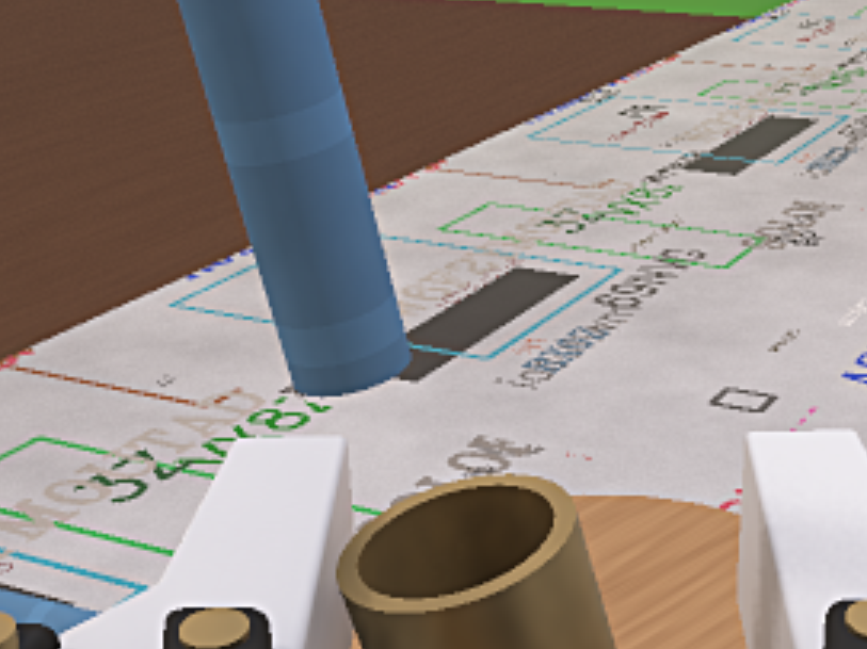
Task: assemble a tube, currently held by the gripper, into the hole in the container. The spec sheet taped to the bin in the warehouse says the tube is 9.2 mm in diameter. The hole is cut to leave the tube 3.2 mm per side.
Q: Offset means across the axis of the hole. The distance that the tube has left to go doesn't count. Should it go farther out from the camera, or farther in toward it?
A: Farther in toward the camera, 5 mm.
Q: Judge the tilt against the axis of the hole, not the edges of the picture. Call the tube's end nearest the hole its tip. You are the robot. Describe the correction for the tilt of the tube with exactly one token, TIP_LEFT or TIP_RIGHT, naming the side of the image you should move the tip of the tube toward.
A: TIP_RIGHT
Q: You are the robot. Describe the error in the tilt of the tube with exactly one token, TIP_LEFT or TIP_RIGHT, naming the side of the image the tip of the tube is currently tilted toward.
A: TIP_LEFT
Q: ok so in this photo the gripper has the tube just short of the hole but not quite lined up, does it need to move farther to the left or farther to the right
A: farther to the right
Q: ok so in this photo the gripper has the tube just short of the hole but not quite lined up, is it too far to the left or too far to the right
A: too far to the left
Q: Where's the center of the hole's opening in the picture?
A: [455, 539]
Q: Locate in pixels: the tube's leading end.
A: [352, 368]
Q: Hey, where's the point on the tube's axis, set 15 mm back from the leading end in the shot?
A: [299, 182]
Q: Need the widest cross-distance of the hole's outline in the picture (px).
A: 204
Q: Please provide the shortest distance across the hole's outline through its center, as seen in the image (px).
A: 98
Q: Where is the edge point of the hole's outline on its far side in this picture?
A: [439, 495]
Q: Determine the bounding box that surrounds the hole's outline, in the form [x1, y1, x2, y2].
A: [357, 485, 553, 598]
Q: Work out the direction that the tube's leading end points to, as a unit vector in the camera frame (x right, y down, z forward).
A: [0.19, 0.88, 0.44]
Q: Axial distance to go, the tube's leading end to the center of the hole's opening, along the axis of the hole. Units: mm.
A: 14 mm
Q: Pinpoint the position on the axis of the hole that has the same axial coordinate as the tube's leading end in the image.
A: [403, 381]
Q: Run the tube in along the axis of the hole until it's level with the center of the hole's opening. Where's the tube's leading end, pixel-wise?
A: [404, 521]
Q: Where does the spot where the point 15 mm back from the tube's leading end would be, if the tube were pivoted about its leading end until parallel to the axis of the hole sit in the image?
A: [289, 185]
